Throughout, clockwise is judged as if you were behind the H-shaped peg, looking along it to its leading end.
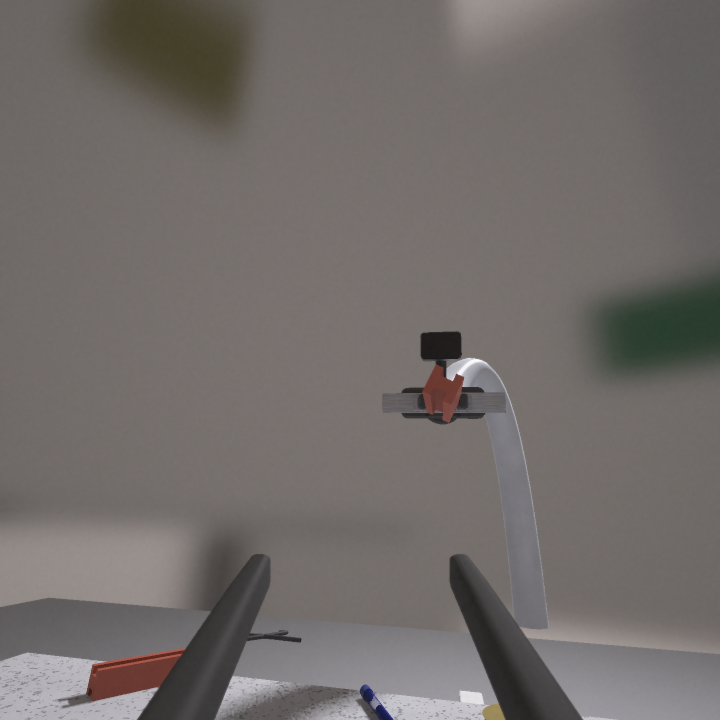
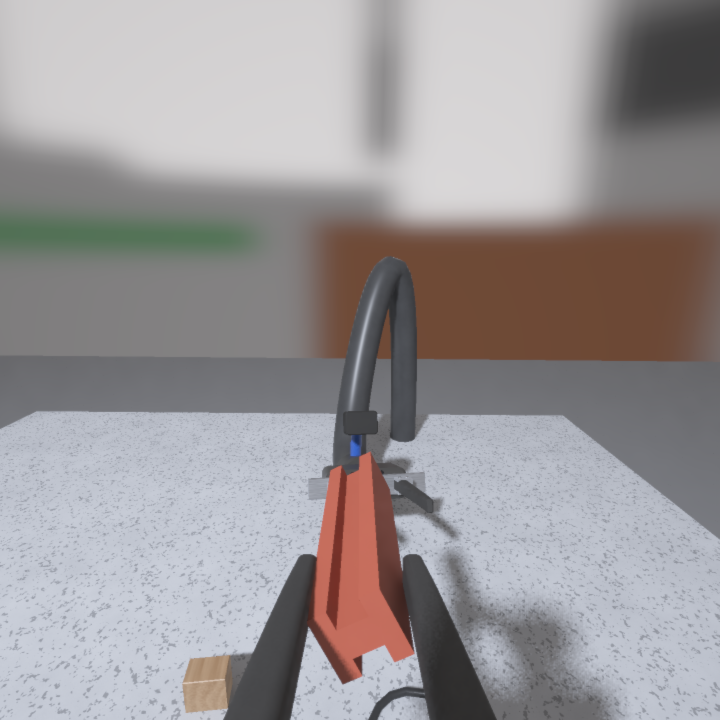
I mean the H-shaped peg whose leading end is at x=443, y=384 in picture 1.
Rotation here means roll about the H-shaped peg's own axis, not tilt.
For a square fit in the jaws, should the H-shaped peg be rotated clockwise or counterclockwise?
Clockwise
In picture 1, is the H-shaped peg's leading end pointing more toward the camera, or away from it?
Toward
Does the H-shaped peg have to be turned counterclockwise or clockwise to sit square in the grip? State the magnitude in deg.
26 degrees clockwise
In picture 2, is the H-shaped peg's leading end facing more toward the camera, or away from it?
Away
